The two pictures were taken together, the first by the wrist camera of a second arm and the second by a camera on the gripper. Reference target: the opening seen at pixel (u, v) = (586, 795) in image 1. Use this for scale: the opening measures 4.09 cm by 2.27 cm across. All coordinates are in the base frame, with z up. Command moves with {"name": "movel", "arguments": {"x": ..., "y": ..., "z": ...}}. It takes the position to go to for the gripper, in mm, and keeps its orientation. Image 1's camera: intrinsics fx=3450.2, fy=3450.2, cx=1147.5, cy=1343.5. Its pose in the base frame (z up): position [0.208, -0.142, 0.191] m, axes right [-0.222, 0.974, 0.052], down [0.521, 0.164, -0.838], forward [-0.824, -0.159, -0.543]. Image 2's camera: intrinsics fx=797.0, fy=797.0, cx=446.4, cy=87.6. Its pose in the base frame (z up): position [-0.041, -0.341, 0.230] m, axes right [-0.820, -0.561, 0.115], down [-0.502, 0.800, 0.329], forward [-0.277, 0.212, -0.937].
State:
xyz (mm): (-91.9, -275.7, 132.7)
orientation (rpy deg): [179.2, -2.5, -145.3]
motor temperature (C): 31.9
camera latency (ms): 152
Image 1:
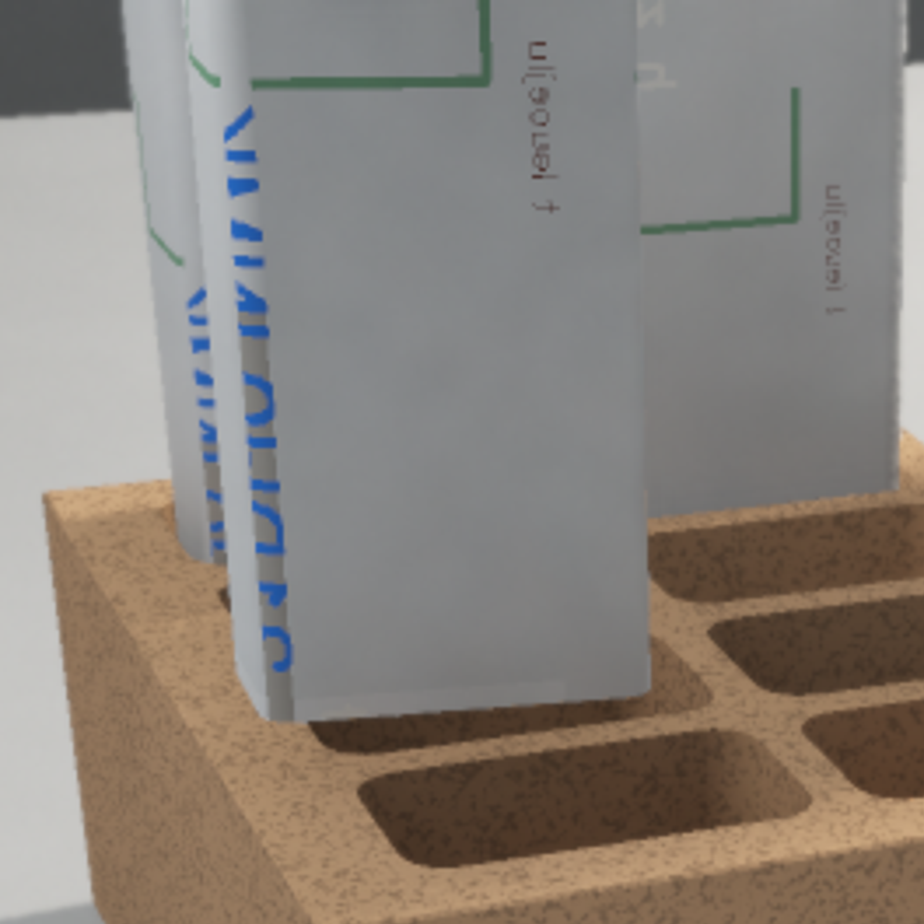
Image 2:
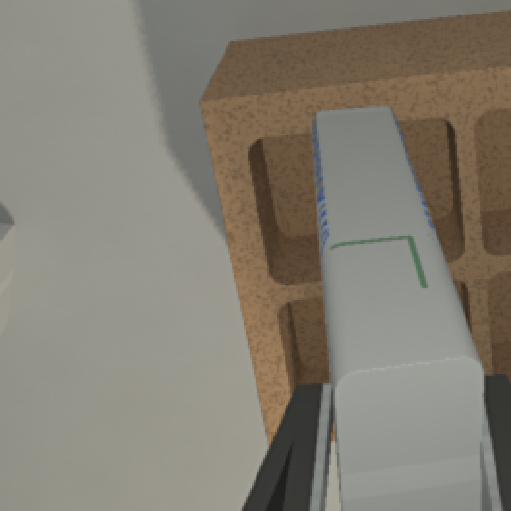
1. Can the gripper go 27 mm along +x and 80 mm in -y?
{"name": "movel", "arguments": {"x": -64.9, "y": -355.7, "z": 132.7}}

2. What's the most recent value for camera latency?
152 ms

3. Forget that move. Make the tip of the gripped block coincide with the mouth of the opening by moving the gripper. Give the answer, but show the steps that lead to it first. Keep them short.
Now at (-91.9, -275.7, 132.7)
Move by (4.8, 16.1, -7.7)
x: -91.9 + 4.8 = -87.1
y: -275.7 + 16.1 = -259.6
z: 132.7 - 7.7 = 125.0
=> {"name": "movel", "arguments": {"x": -87.1, "y": -259.6, "z": 125.0}}
